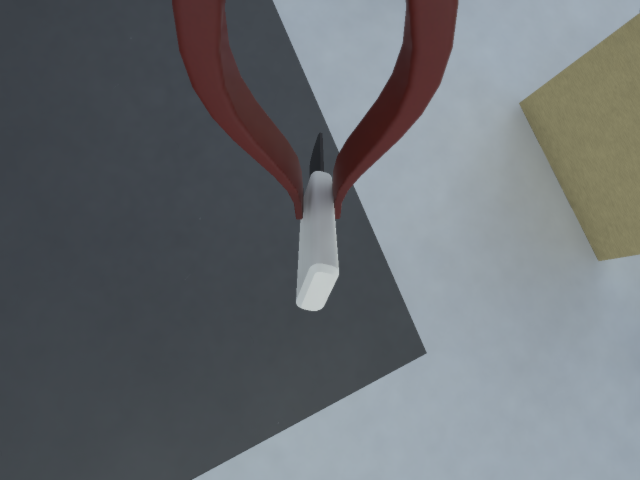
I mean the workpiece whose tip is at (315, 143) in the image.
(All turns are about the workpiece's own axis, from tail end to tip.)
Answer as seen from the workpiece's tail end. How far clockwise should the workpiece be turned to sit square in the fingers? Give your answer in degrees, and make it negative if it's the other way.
-18
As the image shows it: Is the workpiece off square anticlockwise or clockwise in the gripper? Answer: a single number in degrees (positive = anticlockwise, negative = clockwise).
-18
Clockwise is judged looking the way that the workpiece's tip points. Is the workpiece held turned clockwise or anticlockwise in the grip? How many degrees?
18 degrees clockwise
